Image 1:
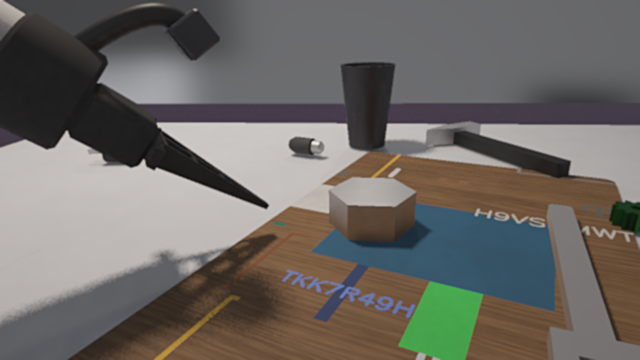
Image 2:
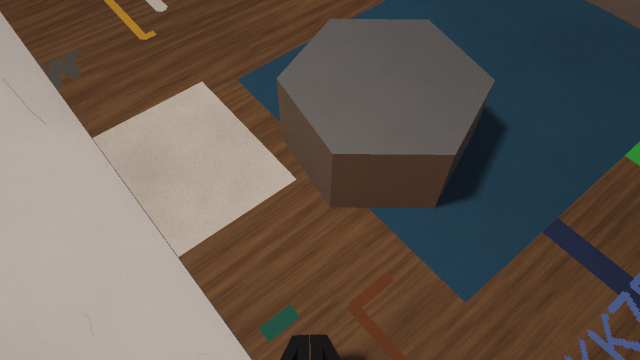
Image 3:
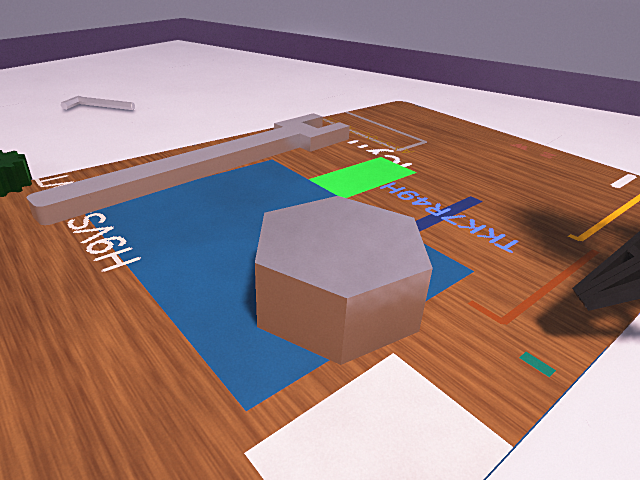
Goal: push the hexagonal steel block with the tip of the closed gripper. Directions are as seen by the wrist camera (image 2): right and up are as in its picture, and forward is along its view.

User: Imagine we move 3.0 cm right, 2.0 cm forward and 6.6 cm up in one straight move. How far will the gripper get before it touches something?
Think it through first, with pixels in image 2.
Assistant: Path of the gripper's tip: (309, 342) to (419, 80)
Height above the table: 2.2 cm to 4.4 cm
Nothing is in the way.
Answer: All the way

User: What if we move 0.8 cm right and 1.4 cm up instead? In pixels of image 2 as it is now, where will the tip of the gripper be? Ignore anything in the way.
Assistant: (343, 283)

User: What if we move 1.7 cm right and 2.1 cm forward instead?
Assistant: (370, 317)

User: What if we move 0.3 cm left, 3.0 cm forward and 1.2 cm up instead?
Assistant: (302, 268)
